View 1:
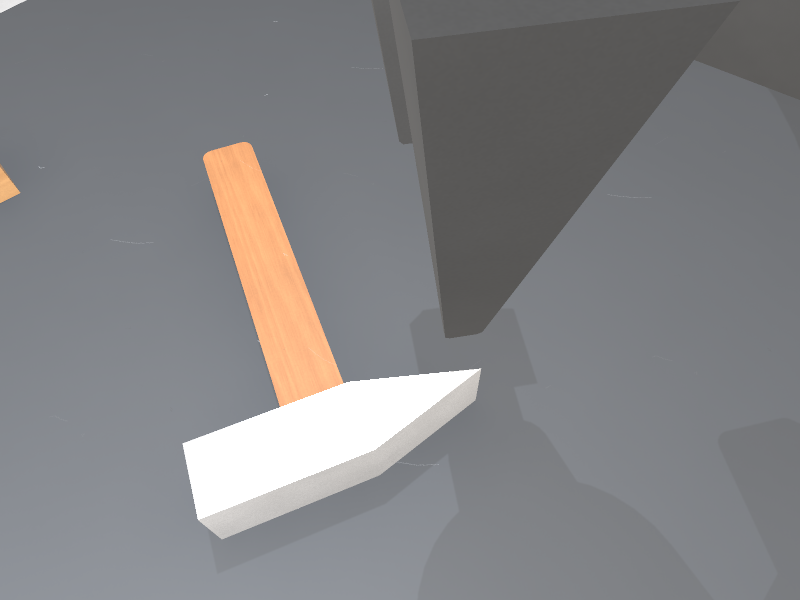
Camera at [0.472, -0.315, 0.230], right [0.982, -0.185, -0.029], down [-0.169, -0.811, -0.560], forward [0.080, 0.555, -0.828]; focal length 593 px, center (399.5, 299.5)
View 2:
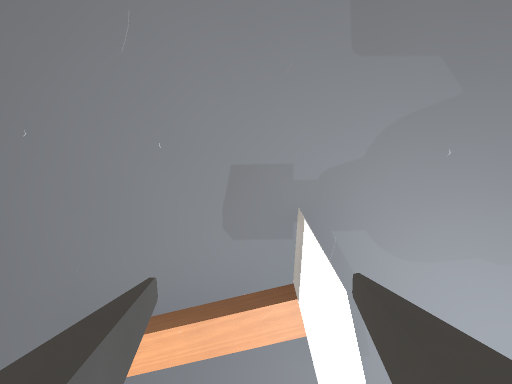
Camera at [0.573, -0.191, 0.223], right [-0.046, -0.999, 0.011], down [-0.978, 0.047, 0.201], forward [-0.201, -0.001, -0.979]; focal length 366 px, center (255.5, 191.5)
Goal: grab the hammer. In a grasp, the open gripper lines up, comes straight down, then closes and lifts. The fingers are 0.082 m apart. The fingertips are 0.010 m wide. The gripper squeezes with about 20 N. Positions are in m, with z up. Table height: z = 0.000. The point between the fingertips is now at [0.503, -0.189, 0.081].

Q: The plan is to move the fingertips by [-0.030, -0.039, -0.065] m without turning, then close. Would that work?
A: Yes.
